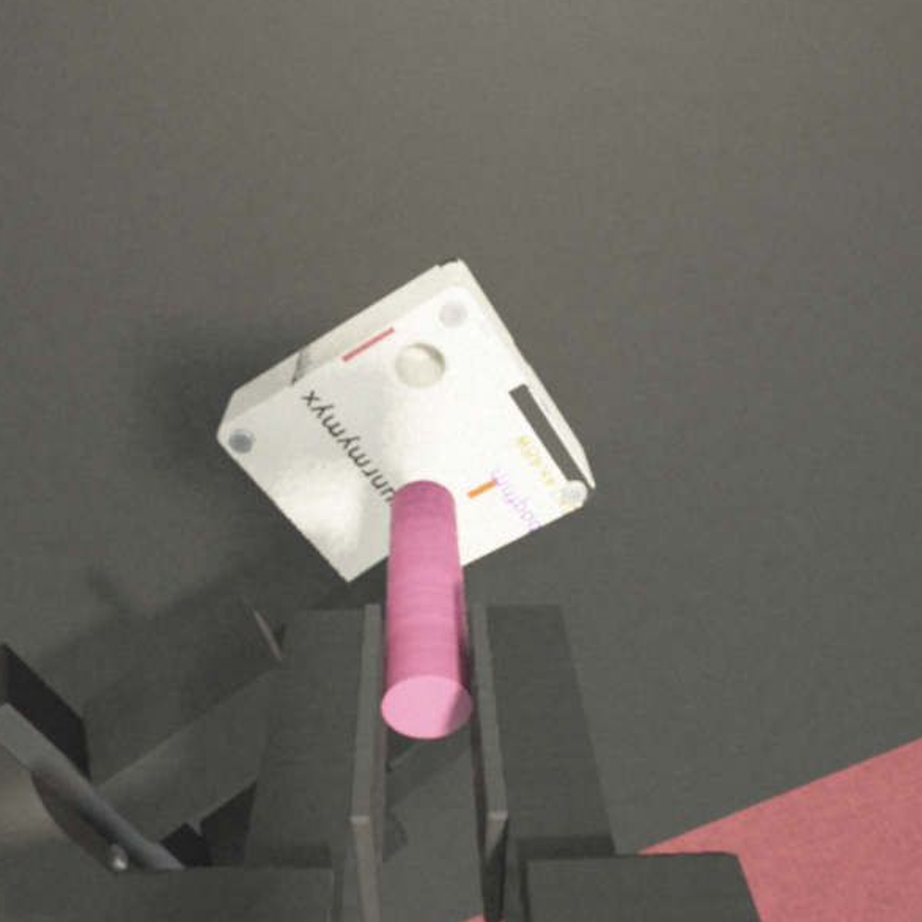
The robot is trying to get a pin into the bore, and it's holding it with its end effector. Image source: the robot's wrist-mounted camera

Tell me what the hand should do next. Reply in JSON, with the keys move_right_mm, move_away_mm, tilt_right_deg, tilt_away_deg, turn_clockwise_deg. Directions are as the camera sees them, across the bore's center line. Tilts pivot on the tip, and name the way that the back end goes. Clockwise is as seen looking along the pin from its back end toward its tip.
{"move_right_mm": 0.0, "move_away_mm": 0.1, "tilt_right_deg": 0, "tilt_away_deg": 0, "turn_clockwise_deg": 0}
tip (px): (423, 506)
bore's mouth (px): (420, 368)
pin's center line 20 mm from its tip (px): (424, 578)
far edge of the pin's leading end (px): (424, 533)
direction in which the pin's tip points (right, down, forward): [-0.03, -0.53, 0.85]
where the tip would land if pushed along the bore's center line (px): (420, 368)
